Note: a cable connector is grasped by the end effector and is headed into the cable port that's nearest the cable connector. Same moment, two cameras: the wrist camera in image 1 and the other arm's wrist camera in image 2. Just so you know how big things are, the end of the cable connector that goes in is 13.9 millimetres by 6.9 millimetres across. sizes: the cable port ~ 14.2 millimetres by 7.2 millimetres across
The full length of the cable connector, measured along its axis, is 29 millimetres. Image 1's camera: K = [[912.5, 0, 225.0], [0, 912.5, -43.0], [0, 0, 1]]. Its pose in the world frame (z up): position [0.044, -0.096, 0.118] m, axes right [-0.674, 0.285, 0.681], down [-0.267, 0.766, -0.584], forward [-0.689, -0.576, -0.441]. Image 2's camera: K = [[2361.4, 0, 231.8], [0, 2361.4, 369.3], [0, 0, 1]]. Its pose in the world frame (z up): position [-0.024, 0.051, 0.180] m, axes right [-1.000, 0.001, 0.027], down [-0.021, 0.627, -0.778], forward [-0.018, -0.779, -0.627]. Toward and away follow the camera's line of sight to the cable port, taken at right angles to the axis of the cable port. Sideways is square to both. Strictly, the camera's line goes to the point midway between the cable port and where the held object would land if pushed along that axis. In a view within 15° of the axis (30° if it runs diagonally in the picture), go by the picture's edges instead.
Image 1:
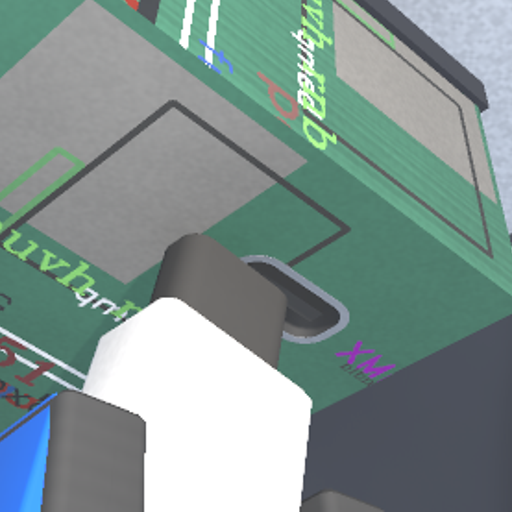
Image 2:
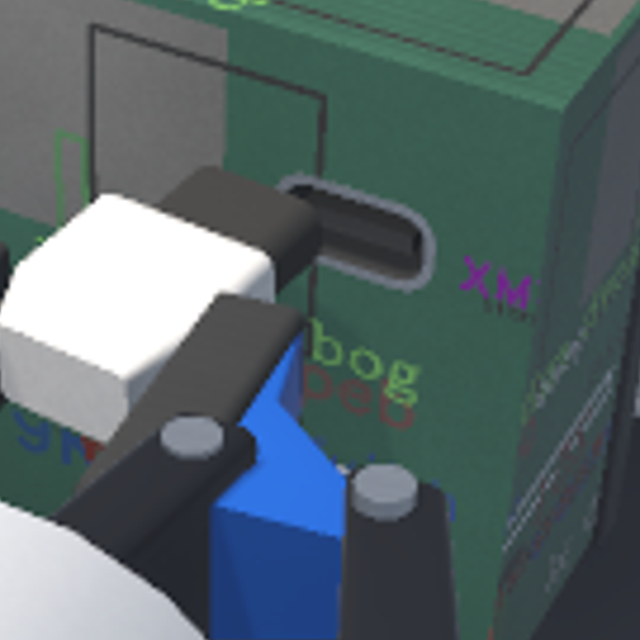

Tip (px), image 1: (226, 276)
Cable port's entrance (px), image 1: (281, 300)
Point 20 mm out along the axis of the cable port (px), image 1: (277, 489)
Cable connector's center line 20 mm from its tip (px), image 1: (183, 463)
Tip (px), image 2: (258, 211)
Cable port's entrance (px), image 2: (352, 232)
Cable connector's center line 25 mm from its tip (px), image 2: (92, 359)
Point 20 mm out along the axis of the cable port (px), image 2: (249, 351)
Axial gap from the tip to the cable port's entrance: 2.0 mm
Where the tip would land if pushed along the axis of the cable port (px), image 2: (269, 200)
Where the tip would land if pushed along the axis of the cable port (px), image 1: (227, 260)

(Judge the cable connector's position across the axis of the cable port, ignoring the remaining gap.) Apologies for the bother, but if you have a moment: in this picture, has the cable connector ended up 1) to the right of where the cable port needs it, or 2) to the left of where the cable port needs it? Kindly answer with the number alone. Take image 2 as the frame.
2

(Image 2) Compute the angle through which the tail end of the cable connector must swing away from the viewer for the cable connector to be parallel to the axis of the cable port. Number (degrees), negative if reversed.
-6

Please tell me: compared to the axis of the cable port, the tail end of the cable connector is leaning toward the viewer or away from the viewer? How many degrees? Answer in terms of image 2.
Away, 6 degrees

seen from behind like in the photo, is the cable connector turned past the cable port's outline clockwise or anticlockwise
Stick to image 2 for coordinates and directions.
anticlockwise

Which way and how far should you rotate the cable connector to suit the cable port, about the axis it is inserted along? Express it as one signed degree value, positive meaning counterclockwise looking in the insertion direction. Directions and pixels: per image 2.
-2°

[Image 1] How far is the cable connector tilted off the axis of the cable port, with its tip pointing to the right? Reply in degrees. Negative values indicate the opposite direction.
7

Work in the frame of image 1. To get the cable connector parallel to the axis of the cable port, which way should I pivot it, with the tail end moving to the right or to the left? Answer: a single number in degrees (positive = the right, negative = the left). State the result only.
7
